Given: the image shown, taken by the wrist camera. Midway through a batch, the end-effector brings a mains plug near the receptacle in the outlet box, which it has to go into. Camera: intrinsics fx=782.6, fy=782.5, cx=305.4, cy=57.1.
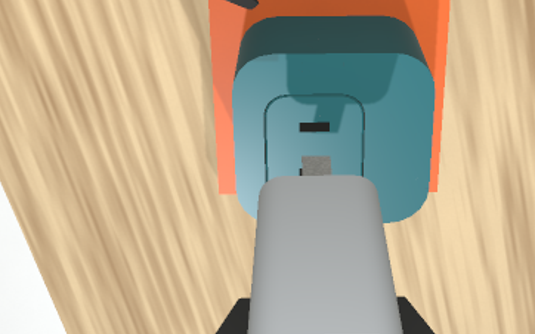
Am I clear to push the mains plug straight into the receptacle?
Yes. It's lined up and straight, so slide it straight in.

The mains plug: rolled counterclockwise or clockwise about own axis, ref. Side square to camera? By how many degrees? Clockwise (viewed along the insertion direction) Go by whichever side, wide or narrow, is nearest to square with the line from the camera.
clockwise, 2 deg
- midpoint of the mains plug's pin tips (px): (316, 182)
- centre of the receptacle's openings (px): (314, 150)
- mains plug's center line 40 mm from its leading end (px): (321, 302)
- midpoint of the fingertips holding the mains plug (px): (321, 312)
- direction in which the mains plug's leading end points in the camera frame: [-0.01, -0.38, 0.93]
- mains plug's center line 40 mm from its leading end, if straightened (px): (321, 302)
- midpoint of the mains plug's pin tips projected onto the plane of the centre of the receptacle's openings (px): (314, 149)
